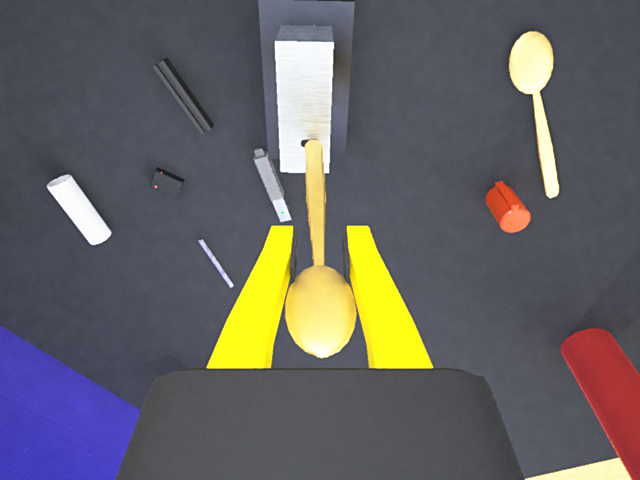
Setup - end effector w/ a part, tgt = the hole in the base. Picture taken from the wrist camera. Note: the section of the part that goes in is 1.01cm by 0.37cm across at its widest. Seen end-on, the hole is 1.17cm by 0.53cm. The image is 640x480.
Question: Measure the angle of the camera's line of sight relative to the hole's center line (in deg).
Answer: 24
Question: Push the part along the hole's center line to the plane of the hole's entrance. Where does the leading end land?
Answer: (313, 140)
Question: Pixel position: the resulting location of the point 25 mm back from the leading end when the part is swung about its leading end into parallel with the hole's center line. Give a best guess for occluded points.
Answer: (313, 160)
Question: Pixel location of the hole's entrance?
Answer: (310, 143)
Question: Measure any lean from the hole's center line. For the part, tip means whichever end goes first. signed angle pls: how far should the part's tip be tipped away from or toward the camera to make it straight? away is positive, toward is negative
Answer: +10°
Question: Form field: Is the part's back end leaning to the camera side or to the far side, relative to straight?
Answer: The back end leans 10° to the far side.
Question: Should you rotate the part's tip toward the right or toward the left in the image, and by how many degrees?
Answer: Toward the right, 2°
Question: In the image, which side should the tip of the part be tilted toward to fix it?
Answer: Right
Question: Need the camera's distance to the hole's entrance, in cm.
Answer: 24.6 cm
